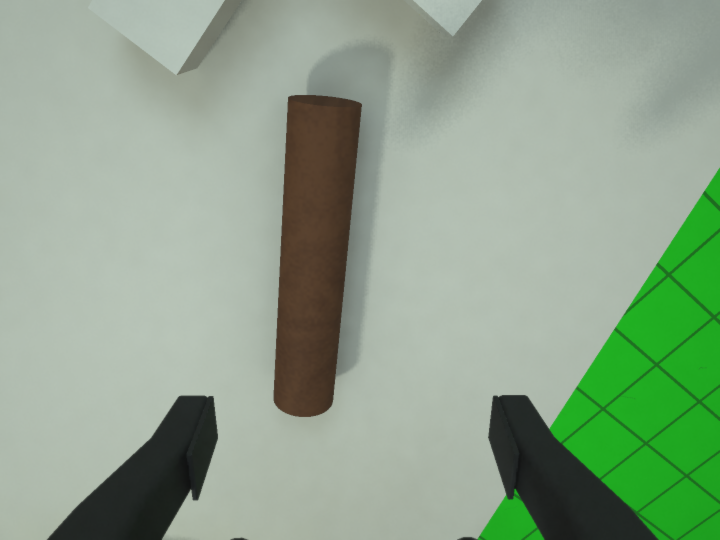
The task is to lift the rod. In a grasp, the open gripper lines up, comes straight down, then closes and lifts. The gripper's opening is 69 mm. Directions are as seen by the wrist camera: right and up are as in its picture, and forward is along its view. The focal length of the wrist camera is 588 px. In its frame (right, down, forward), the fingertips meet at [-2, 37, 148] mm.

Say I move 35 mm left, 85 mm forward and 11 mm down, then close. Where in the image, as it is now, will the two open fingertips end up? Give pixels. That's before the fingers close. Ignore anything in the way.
[180, 392] and [355, 391]

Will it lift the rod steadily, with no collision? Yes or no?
Yes

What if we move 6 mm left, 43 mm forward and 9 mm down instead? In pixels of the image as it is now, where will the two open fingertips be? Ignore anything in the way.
[231, 413] and [444, 412]

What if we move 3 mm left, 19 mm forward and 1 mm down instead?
[221, 403] and [465, 403]
